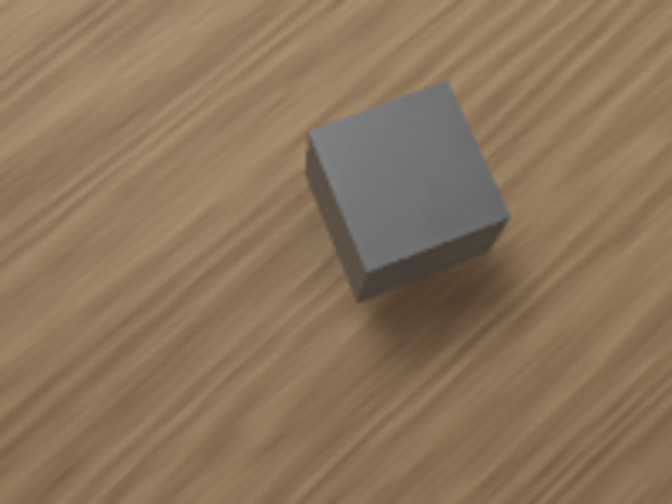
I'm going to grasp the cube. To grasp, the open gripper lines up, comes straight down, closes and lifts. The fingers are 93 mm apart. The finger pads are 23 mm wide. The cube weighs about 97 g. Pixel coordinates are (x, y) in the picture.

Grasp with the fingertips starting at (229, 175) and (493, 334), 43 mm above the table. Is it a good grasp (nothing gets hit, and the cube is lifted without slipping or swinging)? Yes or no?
No
